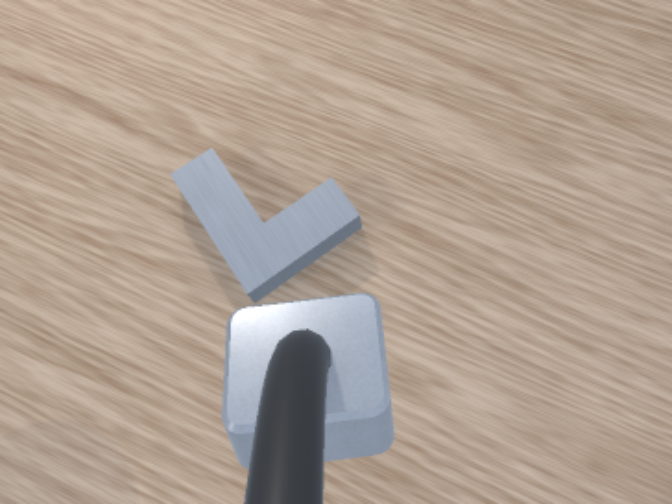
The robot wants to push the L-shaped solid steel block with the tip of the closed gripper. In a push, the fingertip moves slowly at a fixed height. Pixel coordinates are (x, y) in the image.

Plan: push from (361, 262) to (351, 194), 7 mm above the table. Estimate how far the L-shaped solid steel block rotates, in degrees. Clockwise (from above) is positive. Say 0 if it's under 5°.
-27
